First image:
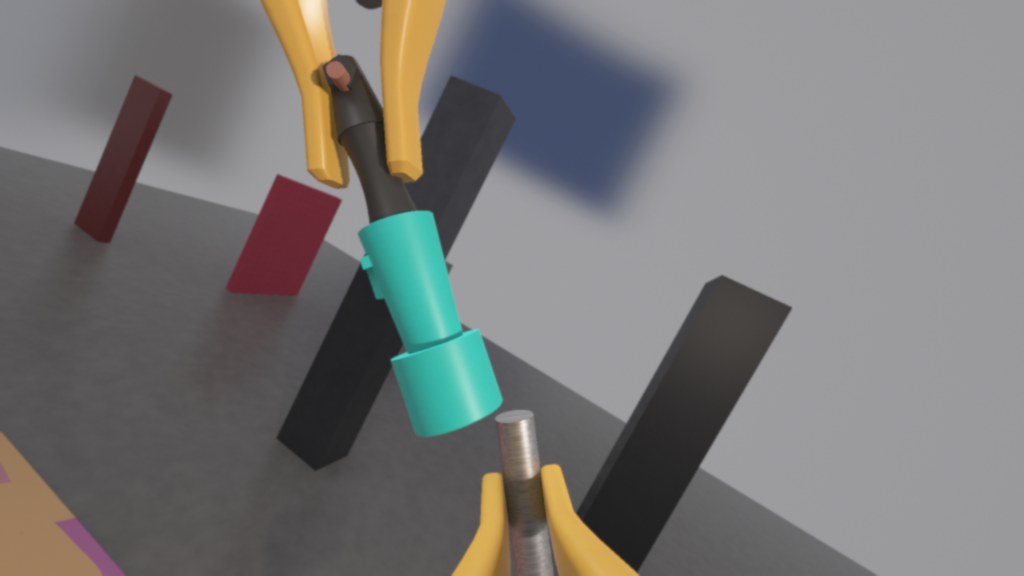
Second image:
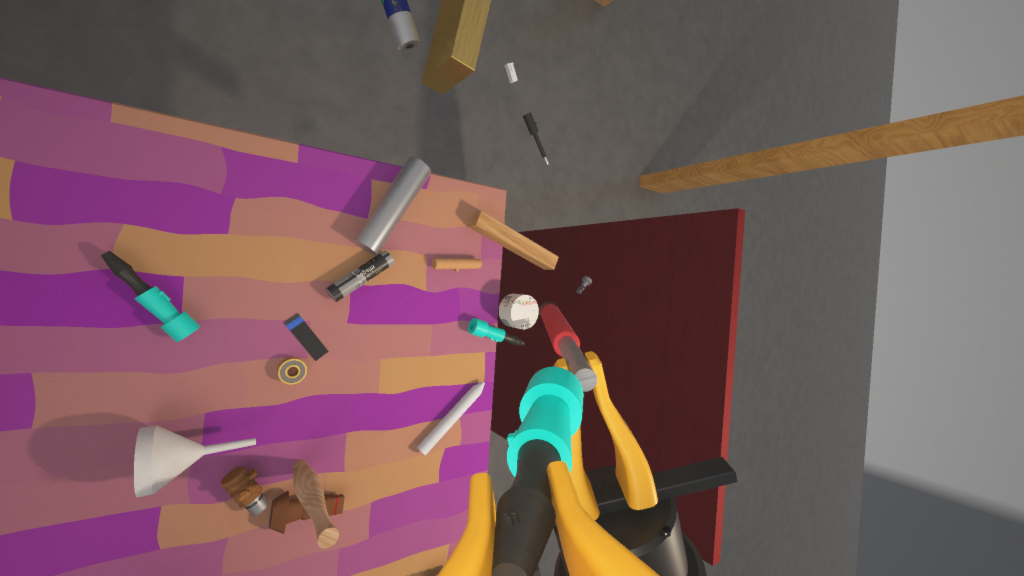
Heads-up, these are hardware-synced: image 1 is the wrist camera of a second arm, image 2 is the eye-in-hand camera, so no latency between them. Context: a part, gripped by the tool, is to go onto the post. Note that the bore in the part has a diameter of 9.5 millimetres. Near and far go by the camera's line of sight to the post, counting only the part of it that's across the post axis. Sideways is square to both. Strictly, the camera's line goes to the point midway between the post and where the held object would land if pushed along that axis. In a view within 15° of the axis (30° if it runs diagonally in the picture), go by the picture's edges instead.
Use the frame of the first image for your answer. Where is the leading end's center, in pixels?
[459, 416]
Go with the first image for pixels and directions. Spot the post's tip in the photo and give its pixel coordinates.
[514, 416]
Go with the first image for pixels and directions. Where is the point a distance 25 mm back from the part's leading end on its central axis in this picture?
[425, 311]
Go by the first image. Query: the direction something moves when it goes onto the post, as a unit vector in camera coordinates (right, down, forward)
[0.13, 0.99, 0.01]
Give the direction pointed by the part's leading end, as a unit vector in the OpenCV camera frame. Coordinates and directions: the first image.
[0.32, 0.95, -0.01]
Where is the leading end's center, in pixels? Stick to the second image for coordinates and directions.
[555, 393]
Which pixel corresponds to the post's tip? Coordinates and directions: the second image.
[585, 380]
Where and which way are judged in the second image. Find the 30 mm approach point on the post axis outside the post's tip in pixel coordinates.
[602, 412]
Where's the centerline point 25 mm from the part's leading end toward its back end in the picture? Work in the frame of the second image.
[547, 423]
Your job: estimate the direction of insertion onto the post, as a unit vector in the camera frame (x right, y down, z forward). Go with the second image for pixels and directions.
[0.00, -0.11, 0.99]
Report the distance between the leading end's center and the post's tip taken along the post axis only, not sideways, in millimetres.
2.1 mm
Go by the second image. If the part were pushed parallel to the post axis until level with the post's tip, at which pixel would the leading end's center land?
[554, 391]
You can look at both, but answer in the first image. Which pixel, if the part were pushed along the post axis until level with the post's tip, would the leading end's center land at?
[461, 425]
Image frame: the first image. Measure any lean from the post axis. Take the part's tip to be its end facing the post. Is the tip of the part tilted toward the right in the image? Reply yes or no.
yes
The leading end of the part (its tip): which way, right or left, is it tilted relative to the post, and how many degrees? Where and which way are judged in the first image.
Right, 11°
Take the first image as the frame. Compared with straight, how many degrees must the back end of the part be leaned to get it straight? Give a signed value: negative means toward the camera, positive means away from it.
-2°
